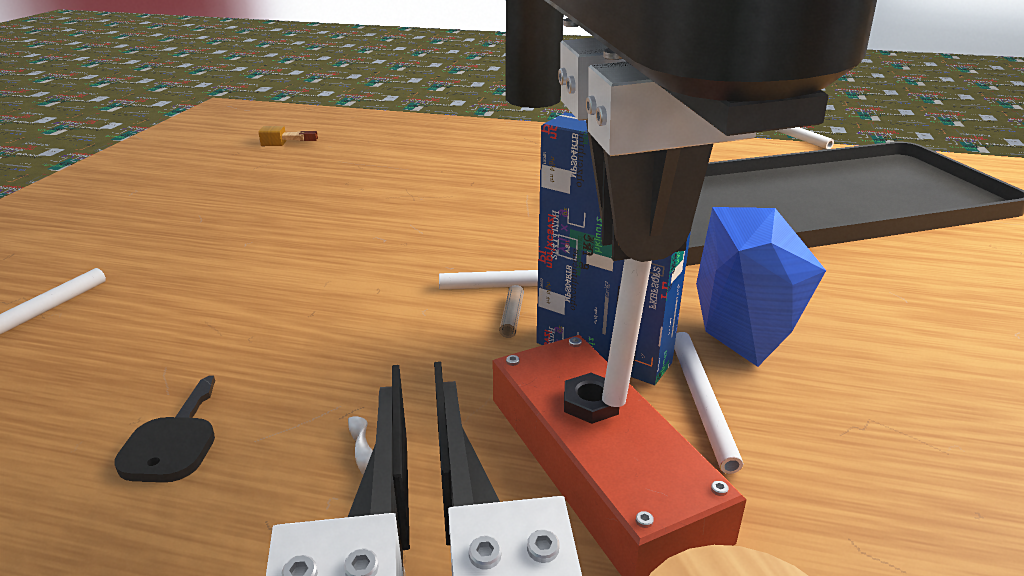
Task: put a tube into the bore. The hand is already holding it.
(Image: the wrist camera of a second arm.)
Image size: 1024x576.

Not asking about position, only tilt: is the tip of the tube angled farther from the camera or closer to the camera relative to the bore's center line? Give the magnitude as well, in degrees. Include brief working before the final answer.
If it were straight, the tube would be seen about 51° from end-on
It's seen about 54° from end-on
Its top leans 54 - 51 = 3° farther from the camera, so its tip points closer to the camera
=> closer, 3°
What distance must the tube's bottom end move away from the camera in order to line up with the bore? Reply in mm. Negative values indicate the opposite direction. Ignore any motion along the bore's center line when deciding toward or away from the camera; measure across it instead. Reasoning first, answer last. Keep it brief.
Tip at (613, 399), bore at (591, 390)
Gap along the axis ≈ 0.5 mm
Pushed straight in, it lands at (613, 400)
Its miss has a component of 7.9 px closer to the camera
Scale that way ≈ 1.93 px/mm
Offset = 7.9 / 1.93 = 4.1 mm
=> 4.1
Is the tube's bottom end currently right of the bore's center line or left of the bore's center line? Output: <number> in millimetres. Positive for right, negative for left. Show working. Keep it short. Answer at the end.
Tip at (613, 399), bore at (591, 390)
Gap along the axis ≈ 0.5 mm
Pushed straight in, it lands at (613, 400)
Its miss has a component of 22.7 px right
Scale that way ≈ 3.1 px/mm
Offset = 22.7 / 3.1 = 7.3 mm
=> 7.3
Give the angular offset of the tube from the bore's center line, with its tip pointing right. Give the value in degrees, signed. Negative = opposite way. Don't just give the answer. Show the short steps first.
Tip at (613, 399)
30 mm back along its center line: (627, 319)
If it were straight, that would be at (621, 321)
The difference has a component of 6.6 px right
At about 3.35 px/mm, that's 6.6 / 3.35 = 2.0 mm
Its top leans asin(2.0 / 30) = 4° that way, so its tip points left
=> -4
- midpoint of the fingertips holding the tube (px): (643, 247)
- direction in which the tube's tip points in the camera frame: [-0.07, 0.88, 0.47]
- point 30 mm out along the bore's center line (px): (597, 313)
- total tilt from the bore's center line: 5°
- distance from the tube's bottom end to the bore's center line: 8.4 mm
